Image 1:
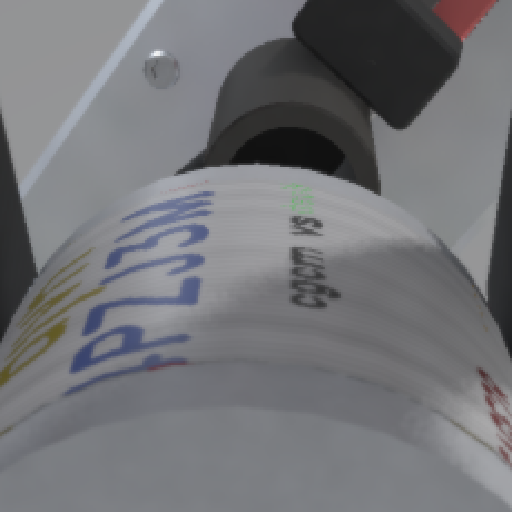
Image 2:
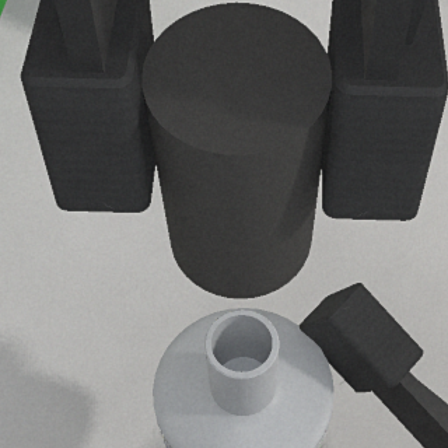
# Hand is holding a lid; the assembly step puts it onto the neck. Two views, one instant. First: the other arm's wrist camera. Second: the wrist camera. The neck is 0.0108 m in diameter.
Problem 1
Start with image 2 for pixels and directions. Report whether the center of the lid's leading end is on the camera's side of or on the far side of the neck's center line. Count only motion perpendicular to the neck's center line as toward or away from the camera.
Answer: far side
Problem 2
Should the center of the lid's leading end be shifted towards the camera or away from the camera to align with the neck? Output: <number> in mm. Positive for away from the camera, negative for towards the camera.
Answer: -2.1
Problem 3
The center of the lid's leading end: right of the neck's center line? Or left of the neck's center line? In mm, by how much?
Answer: right, 0.3 mm
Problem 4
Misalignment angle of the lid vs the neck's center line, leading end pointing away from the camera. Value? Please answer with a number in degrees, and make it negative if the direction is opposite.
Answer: 0
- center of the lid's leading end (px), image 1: (289, 198)
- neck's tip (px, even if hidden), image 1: (264, 296)
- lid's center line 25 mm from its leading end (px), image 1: (292, 126)
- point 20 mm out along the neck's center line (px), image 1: (268, 210)
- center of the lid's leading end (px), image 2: (241, 236)
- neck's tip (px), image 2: (241, 343)
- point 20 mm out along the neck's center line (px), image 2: (239, 281)
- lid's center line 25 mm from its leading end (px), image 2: (237, 95)
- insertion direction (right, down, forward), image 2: [0.00, 0.39, 0.92]
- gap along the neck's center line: 27.5 mm
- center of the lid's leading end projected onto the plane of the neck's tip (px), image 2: (243, 329)
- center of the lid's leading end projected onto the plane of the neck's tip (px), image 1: (288, 312)
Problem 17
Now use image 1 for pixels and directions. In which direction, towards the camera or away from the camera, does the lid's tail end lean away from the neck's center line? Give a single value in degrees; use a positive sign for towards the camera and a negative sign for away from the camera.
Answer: 0
